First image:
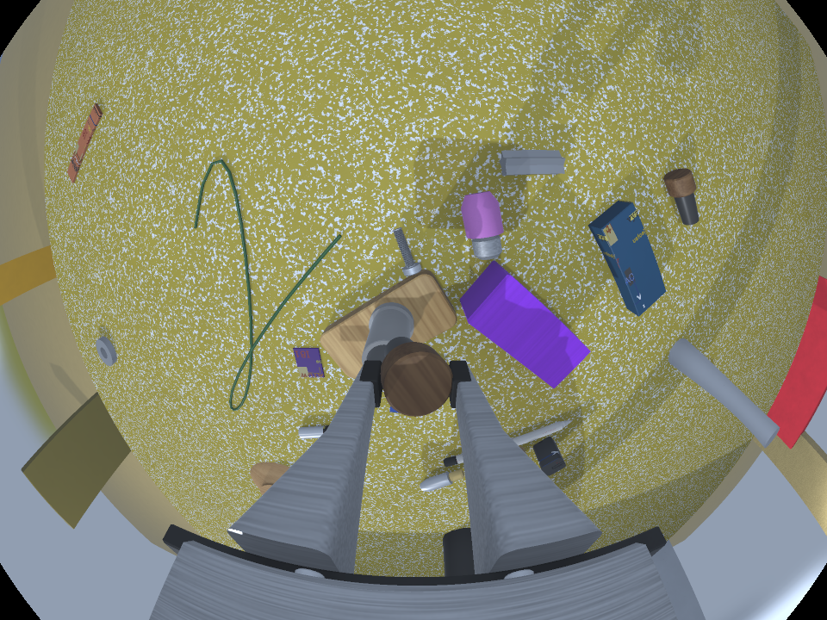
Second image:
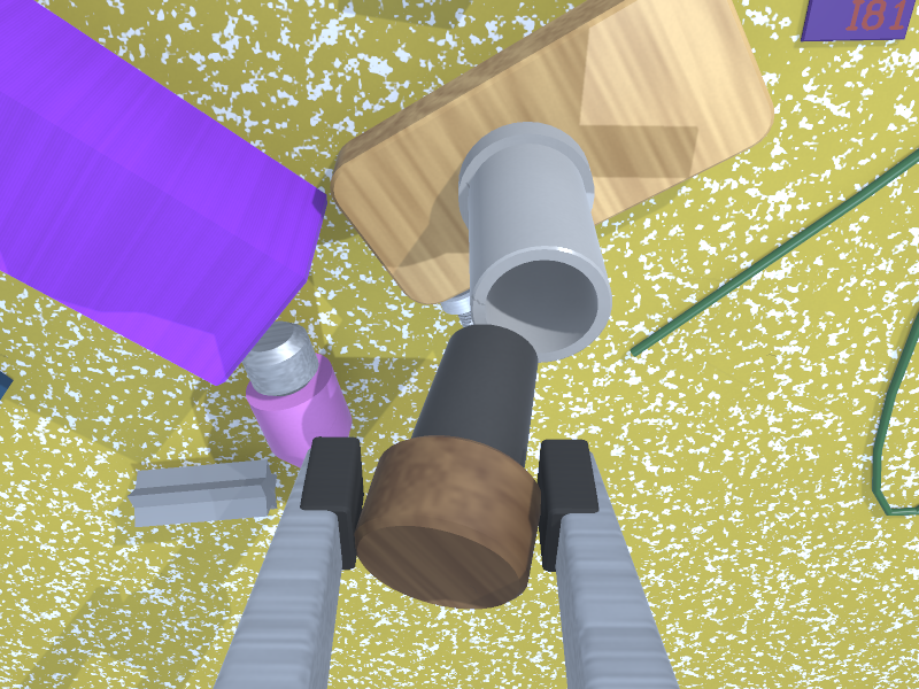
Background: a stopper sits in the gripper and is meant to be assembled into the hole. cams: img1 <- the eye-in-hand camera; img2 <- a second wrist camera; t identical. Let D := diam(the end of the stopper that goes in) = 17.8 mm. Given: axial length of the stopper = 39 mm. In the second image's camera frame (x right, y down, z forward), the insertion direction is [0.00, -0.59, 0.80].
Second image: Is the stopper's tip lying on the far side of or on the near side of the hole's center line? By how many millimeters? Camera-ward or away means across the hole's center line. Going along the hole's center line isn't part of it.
Far side, 6 mm
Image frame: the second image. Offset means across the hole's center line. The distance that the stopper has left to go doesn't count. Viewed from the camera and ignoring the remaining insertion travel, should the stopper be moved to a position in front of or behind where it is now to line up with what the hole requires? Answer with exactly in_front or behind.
in_front
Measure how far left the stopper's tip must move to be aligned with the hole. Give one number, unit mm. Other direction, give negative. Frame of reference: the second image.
-9
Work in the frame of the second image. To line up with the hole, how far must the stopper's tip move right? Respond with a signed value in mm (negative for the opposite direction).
9
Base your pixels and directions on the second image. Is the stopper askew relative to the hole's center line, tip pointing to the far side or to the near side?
Near side
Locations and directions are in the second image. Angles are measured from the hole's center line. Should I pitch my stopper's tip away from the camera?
Yes.
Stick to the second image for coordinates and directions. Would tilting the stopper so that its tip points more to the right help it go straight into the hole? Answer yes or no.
no
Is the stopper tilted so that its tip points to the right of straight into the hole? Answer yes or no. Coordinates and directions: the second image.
yes
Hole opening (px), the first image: [385, 361]
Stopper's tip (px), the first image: [400, 352]
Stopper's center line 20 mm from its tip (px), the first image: [409, 367]
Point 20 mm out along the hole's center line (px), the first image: [381, 385]
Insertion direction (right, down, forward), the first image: [0.01, -0.38, 0.93]
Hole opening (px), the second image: [541, 308]
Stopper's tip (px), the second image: [492, 356]
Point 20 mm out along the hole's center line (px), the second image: [551, 386]
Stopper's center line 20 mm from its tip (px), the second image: [467, 454]
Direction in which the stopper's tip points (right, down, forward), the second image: [0.22, -0.73, 0.65]
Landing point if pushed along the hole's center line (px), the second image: [491, 342]
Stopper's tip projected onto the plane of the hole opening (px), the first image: [401, 348]
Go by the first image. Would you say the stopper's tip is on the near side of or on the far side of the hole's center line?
Near side
